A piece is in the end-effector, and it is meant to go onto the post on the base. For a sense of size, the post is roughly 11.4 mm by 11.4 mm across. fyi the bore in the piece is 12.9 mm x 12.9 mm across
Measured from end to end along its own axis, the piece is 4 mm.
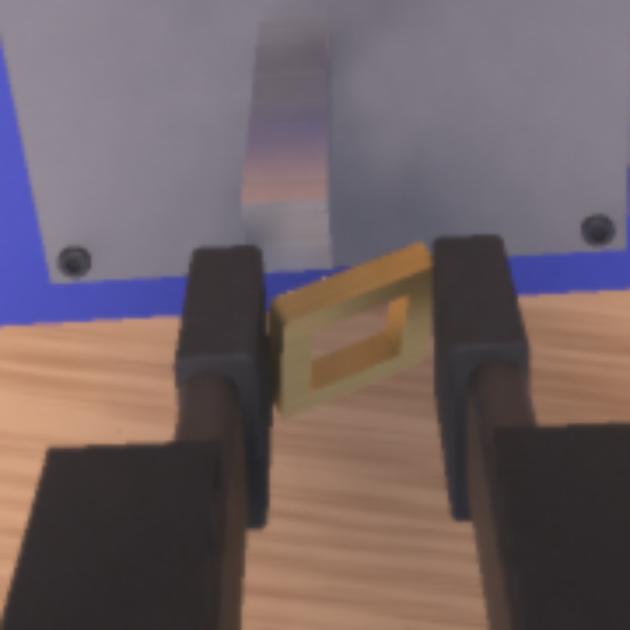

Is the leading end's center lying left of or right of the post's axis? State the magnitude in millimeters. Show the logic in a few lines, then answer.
Leading end at (343, 318), post at (287, 236)
Gap along the axis ≈ 14.4 mm
Pushed straight on, it lands at (342, 250)
Its miss has a component of 55.2 px right
Scale that way ≈ 7.46 px/mm
Offset = 55.2 / 7.46 = 7.4 mm
Answer: right, 7.4 mm
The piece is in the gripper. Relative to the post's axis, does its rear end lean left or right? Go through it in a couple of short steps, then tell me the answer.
Leading end at (343, 318)
10 mm back along its center line: (381, 381)
If it were straight, that would be at (344, 372)
The difference has a component of 37.6 px right
At about 8.38 px/mm, that's 37.6 / 8.38 = 4.5 mm
Its rear end leans asin(4.5 / 10) = 27° that way, so its leading end points left
Answer: right
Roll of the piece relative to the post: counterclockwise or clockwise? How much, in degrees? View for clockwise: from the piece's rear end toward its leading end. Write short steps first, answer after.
Across its leading end, its midline runs from (267, 348) to (416, 290)
Matched to the post, that would run from (267, 351) to (416, 288)
So it's rolled about 3° clockwise
Answer: clockwise, 3°
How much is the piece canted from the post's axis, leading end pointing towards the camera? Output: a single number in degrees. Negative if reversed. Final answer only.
17
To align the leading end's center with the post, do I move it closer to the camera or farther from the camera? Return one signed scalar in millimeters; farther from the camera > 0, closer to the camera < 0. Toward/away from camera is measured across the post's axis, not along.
-2.2
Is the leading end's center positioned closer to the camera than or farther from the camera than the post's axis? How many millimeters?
farther, 2.2 mm
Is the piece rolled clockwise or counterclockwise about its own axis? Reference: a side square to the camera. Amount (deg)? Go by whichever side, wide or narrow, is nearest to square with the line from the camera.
clockwise, 20°
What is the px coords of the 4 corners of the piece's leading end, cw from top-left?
(268, 297), (423, 238), (409, 337), (267, 395)
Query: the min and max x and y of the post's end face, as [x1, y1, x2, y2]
[240, 198, 332, 273]
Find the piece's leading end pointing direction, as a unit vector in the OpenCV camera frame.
[-0.45, -0.63, 0.64]
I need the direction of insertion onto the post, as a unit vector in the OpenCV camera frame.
[0.00, -0.46, 0.89]
